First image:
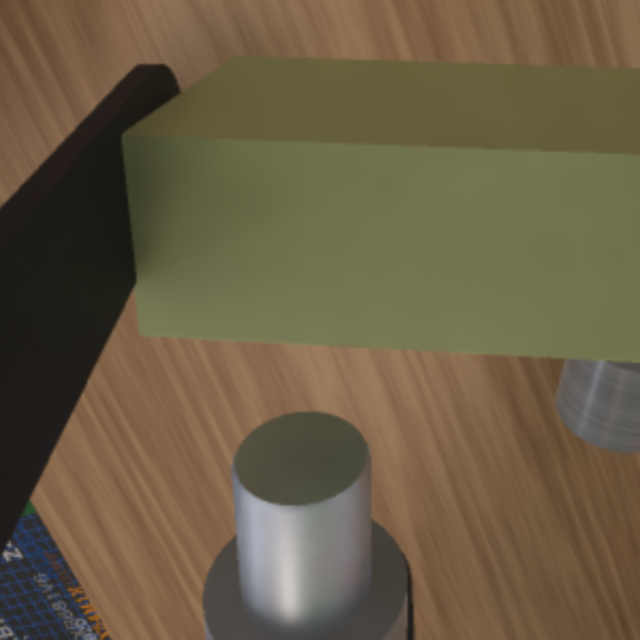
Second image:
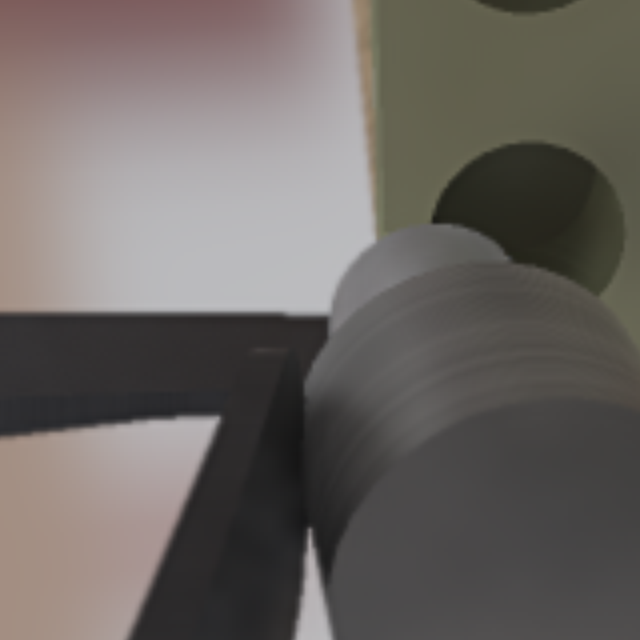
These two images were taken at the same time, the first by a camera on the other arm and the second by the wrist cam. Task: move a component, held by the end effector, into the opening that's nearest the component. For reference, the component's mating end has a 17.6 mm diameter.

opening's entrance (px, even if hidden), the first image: [320, 291]
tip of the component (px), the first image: [301, 455]
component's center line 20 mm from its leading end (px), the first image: [306, 569]
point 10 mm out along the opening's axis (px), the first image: [322, 358]
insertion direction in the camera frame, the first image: [0.02, -0.96, -0.29]
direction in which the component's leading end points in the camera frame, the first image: [0.04, -0.91, -0.40]
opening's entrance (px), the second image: [527, 237]
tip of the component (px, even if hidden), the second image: [428, 315]
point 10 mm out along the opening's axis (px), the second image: [537, 273]
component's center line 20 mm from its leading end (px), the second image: [469, 416]
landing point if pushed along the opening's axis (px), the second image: [420, 246]
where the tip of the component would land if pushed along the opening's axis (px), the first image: [296, 330]
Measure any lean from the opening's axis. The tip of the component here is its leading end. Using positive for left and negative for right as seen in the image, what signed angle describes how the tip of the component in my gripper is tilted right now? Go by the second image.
6°
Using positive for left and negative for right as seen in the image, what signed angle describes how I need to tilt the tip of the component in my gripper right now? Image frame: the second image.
-6°
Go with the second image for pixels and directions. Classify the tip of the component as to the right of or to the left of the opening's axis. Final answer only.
left
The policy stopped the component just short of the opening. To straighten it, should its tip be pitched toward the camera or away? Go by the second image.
Its tip should be pitched away from the camera.
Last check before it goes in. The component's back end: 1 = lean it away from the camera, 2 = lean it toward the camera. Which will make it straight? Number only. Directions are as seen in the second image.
2
